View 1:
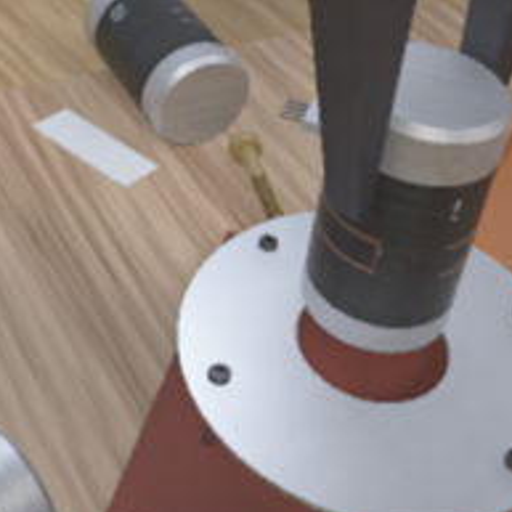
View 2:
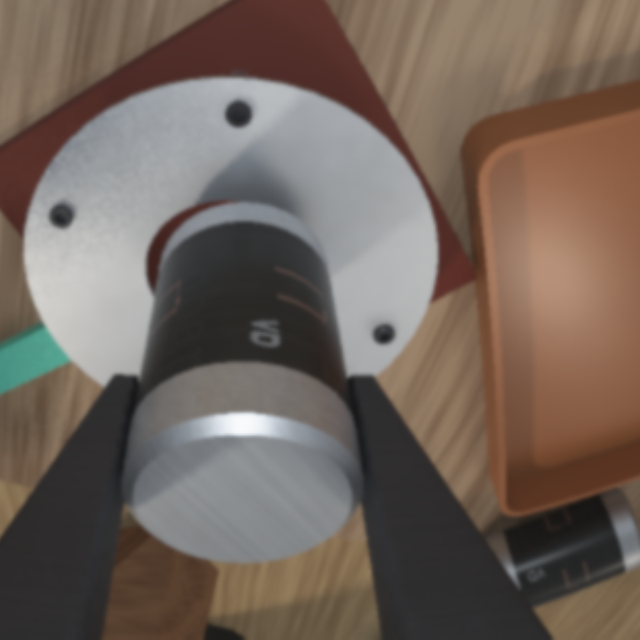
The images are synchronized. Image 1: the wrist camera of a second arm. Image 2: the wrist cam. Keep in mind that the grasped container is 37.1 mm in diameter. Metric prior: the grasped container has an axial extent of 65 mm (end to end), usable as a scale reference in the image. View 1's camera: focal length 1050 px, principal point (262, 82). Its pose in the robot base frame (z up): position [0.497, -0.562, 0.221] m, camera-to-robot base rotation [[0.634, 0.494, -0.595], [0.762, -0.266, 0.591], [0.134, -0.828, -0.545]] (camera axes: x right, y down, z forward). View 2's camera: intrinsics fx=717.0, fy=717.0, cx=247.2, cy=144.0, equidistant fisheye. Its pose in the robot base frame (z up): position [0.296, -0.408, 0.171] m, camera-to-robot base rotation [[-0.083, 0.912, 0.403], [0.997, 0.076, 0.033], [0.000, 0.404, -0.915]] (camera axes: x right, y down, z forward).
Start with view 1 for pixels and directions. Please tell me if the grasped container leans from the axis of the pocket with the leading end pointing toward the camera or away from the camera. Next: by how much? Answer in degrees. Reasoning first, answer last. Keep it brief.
If it were straight, the grasped container would be seen about 47° from end-on
It's seen about 47° from end-on
Its rear end leans 47 - 47 = 0°
Answer: 0°

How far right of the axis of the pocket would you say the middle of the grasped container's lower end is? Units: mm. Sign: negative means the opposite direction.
-2.4

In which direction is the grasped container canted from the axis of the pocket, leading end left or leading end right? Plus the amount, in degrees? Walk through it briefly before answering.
Leading end at (373, 300)
50 mm back along its center line: (416, 139)
If it were straight, that would be at (416, 139)
The difference has a component of 0.0 px right
At about 4.56 px/mm, that's 0.0 / 4.56 = 0.0 mm
Its rear end leans asin(0.0 / 50) = 0° that way
Answer: 0°

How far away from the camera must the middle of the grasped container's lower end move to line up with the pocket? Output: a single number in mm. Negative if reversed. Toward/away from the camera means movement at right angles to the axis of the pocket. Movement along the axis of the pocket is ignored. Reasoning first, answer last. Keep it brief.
View 1: leading end at (373, 300), pocket at (372, 340)
View 2: leading end at (244, 271), pocket at (226, 272)
Let g be the gap along the axis, d the offset away from view 1's camera, and s the offset to the right in view 1
s ≈ -2.4 mm
In view 1 it looks 9.4 mm out along the axis: 0.7 g + 0.71 d = 9.4
In view 2 it looks -0.5 mm out along the axis: 0.56 g - 0.45 d + 0.7 s = -0.5
Solving: g = 7.1 mm, d = 6.2 mm
Answer: -6.2
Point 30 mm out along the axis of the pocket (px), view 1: (397, 250)
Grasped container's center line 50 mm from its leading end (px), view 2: (242, 436)
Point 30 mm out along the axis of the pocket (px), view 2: (222, 355)
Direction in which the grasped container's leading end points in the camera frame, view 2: [0.00, -0.40, 0.91]
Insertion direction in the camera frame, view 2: [0.00, -0.40, 0.91]
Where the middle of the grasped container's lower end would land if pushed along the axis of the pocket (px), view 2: (244, 254)
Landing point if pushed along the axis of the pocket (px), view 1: (367, 320)
